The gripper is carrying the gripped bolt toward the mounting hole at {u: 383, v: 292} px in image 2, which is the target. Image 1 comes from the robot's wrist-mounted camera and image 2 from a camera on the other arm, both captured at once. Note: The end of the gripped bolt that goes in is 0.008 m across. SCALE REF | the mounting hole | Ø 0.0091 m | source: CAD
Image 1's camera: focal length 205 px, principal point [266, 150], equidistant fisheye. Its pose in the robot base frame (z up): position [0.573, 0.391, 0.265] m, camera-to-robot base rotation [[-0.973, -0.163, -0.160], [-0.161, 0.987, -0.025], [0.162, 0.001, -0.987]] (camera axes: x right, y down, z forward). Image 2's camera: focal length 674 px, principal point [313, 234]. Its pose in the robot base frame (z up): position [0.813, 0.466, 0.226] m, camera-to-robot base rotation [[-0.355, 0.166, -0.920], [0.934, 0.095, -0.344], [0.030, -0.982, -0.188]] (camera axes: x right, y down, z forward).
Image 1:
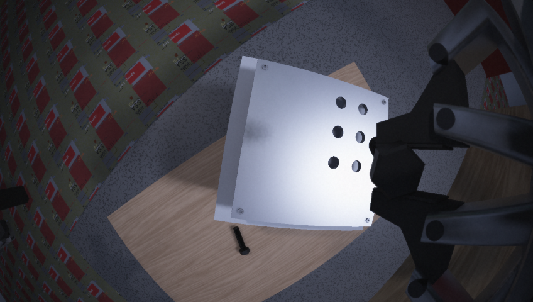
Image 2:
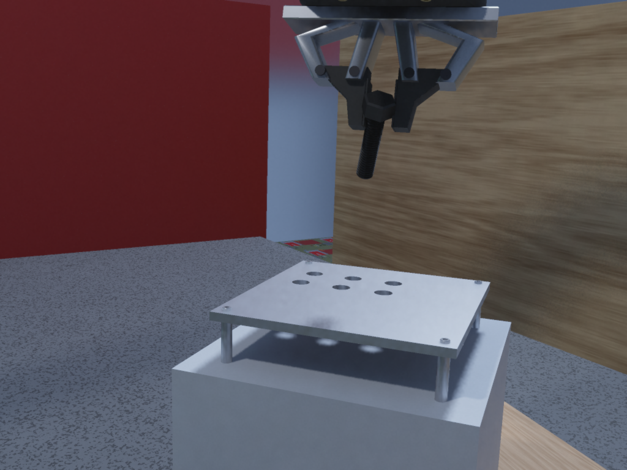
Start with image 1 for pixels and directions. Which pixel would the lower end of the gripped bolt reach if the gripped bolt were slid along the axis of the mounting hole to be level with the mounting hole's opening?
[321, 147]
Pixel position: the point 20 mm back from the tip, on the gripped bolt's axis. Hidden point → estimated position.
[385, 155]
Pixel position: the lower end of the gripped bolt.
[377, 145]
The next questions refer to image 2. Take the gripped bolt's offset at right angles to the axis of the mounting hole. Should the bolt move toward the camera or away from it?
away
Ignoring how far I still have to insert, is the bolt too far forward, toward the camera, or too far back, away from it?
It's too far forward.
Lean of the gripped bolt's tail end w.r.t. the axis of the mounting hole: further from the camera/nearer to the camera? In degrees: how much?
33° nearer
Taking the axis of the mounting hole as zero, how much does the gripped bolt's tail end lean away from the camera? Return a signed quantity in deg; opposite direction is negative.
-33
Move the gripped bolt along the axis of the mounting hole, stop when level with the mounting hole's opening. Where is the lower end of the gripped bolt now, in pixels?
[359, 296]
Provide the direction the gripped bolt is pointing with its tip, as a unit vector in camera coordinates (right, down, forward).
[-0.11, 0.71, 0.70]
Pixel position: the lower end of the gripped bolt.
[364, 174]
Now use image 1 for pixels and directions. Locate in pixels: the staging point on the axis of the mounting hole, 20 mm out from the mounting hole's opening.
[348, 164]
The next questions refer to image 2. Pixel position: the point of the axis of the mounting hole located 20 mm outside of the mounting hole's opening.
[385, 252]
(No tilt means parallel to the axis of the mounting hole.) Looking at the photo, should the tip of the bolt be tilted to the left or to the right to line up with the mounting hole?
To the right.
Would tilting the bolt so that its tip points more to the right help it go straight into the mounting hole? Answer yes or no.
yes
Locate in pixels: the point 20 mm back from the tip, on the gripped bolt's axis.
[371, 139]
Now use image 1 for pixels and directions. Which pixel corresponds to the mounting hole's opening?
[333, 162]
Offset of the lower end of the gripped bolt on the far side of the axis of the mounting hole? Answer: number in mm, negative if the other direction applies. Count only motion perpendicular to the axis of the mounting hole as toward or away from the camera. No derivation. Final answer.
-10
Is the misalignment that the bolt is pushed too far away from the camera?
No
